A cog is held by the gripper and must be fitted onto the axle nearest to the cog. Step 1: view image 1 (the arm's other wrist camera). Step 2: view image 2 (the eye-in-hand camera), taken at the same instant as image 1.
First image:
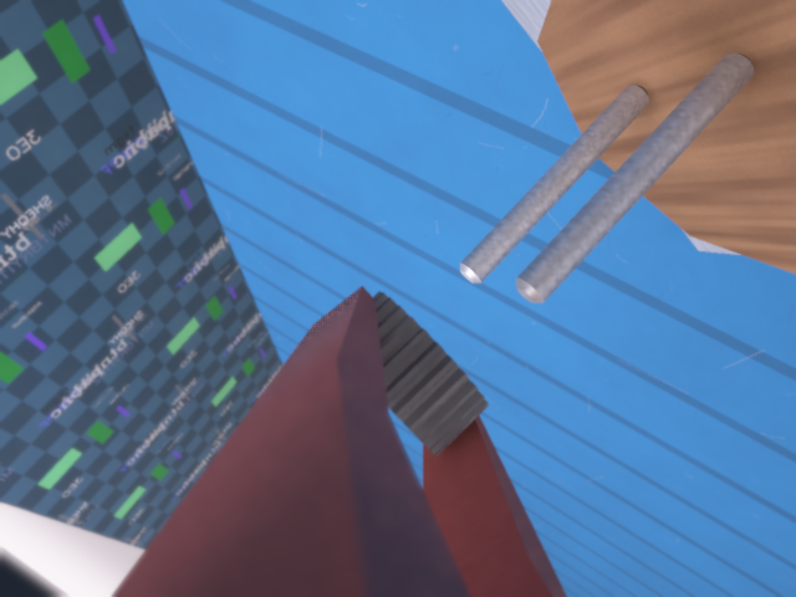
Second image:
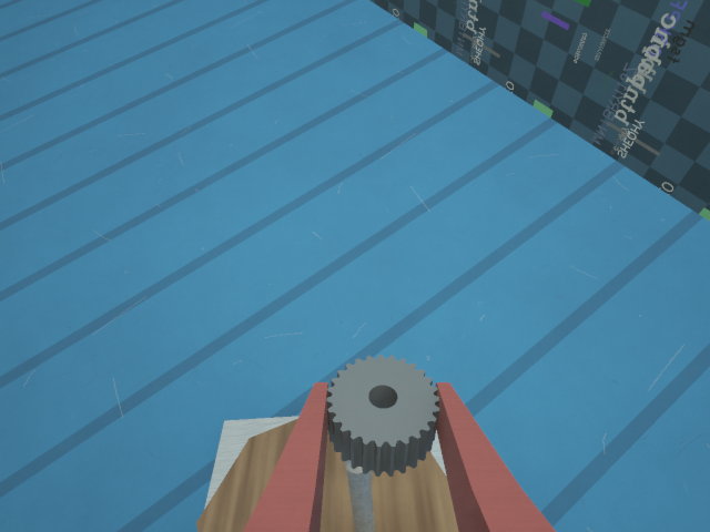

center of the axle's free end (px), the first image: (525, 295)
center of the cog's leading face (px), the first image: (432, 348)
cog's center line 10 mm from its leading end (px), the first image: (389, 389)
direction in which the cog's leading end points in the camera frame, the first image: [0.73, -0.68, 0.10]
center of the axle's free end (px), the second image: (356, 460)
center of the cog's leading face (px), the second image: (381, 426)
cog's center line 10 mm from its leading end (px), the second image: (382, 401)
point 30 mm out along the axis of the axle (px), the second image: (348, 389)
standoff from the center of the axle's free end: 18.7 mm
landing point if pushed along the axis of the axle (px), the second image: (384, 468)
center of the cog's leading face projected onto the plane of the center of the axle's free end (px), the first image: (506, 269)
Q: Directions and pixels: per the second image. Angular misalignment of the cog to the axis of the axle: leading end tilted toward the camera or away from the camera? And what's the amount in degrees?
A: away, 1°
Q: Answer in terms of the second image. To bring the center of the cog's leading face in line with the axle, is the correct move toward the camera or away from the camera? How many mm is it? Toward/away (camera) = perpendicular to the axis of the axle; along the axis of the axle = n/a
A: away, 3.3 mm
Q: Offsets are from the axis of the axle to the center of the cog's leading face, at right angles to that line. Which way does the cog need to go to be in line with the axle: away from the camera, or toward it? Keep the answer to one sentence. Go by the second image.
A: It needs to go away from the camera.
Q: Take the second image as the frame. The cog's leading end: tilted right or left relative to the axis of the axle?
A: left
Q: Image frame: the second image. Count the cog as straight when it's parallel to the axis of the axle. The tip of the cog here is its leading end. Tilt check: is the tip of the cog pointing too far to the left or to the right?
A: left
